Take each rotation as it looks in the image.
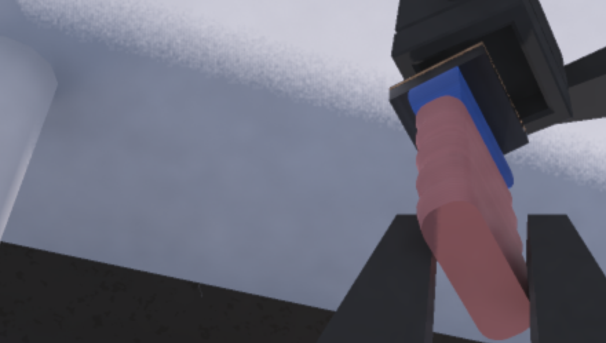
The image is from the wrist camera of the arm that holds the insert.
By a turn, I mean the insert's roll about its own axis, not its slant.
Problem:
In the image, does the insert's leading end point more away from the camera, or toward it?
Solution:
away
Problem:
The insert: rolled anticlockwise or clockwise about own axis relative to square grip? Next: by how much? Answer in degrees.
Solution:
anticlockwise, 26°
